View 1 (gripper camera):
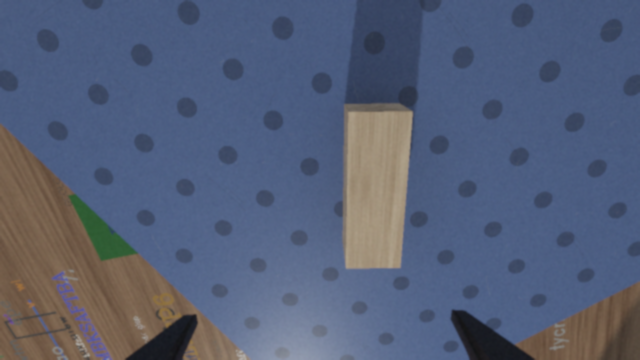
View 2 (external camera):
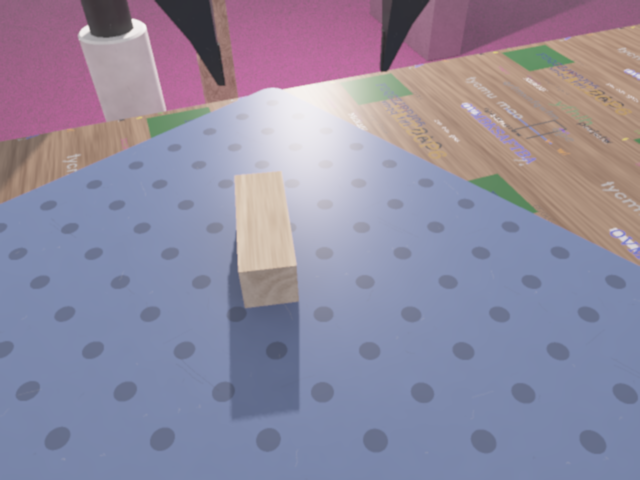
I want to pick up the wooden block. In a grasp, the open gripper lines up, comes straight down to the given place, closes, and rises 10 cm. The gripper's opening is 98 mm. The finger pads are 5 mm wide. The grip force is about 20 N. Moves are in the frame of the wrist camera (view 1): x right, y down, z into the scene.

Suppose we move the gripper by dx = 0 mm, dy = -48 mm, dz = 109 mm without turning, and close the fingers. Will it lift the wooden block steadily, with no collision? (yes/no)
no

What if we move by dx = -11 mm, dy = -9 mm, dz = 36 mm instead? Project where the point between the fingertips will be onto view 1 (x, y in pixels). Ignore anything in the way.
(300, 268)

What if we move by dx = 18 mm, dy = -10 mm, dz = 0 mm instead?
(369, 290)
